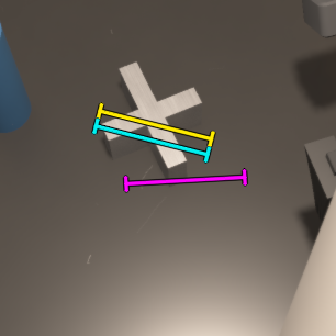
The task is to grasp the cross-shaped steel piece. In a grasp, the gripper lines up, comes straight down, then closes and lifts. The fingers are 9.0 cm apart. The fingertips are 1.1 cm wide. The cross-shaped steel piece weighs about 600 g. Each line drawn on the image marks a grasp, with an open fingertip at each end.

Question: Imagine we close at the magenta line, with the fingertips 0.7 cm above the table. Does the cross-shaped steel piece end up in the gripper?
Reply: No
